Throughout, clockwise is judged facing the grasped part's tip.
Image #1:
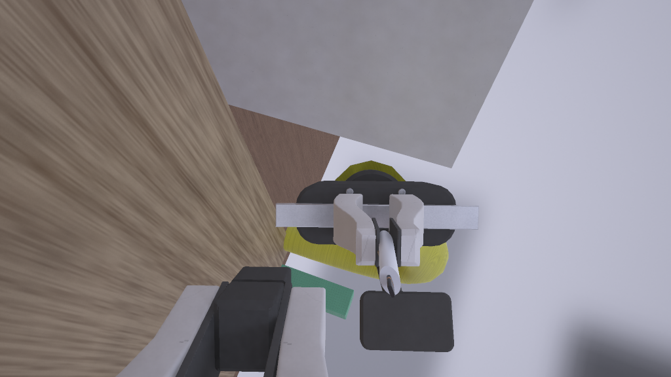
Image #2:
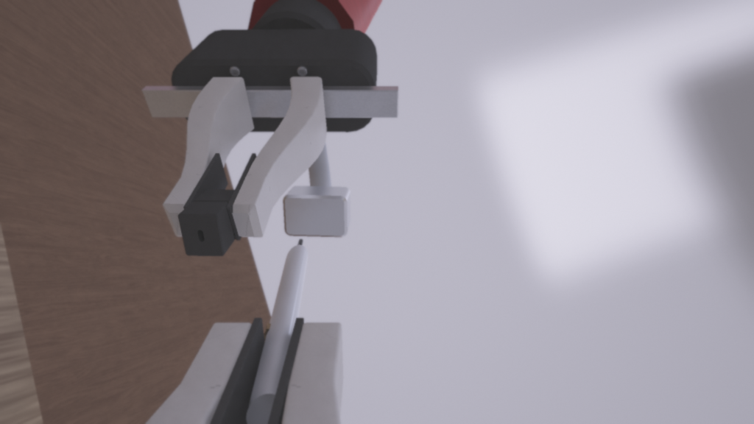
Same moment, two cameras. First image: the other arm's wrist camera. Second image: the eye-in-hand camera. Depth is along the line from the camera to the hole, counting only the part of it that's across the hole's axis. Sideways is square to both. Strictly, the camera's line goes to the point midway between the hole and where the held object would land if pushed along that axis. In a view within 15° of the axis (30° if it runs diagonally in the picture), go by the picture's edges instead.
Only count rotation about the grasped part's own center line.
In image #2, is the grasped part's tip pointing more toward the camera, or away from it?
away

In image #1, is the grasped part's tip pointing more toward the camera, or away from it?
toward

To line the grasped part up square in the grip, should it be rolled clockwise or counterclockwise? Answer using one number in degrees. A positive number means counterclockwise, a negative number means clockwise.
-21
